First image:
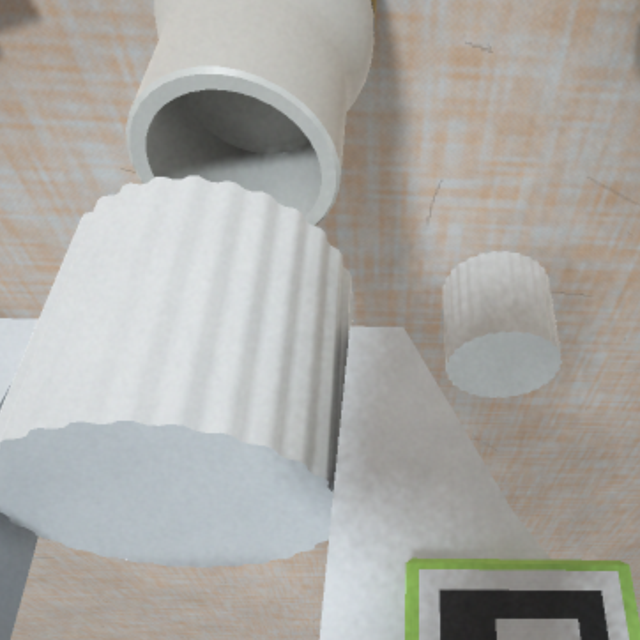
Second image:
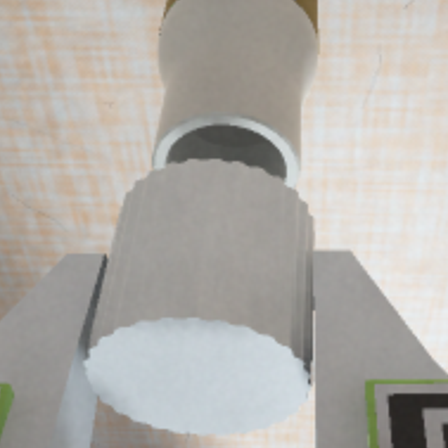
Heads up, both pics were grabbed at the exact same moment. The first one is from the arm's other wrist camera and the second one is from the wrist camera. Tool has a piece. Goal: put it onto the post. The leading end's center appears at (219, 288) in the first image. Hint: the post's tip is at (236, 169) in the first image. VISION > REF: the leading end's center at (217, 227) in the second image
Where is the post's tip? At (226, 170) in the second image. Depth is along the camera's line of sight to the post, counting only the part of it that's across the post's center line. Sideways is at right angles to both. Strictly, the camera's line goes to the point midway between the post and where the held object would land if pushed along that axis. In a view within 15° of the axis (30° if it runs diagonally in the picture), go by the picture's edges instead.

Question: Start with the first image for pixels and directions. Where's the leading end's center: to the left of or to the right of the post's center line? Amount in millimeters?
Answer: Right, 1.2 mm
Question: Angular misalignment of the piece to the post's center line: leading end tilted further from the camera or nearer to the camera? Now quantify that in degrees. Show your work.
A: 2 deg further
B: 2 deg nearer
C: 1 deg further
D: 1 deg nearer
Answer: If it were straight, the piece would be seen about 50° from end-on
It's seen about 48° from end-on
Its back end leans 50 - 48 = 2° nearer to the camera, so its leading end points further from the camera
Answer: A
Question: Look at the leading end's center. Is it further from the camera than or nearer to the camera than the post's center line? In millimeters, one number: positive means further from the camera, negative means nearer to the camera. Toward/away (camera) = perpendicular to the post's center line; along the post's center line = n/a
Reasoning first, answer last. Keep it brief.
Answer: The first image: leading end at (219, 288), post at (236, 169)
The second image: leading end at (217, 227), post at (226, 170)
Let g be the gap along the axis, d the offset away from the first image's camera, and s the offset to the right in the first image
s ≈ 1.2 mm
In the first image it looks 13.6 mm out along the axis: 0.64 g + 0.77 d - 0.01 s = 13.6
In the second image it looks 9.3 mm out along the axis: 0.7 g - 0.7 d - 0.15 s = 9.3
Solving: g = 17.0 mm, d = 3.5 mm
Answer: 3.5
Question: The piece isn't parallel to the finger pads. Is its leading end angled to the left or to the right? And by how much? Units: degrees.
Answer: Left, 2 deg
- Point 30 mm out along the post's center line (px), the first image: (192, 359)
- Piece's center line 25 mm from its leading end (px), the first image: (179, 479)
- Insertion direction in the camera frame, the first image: [-0.01, -0.84, 0.55]
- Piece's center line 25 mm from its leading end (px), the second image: (200, 362)
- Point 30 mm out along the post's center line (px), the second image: (212, 305)
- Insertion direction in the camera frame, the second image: [0.02, -0.71, 0.70]
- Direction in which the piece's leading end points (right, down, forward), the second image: [0.03, -0.73, 0.68]
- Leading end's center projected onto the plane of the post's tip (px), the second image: (225, 155)
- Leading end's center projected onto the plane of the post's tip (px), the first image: (240, 192)
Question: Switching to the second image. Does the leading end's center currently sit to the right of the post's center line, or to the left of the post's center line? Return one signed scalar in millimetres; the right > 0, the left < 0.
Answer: -0.4
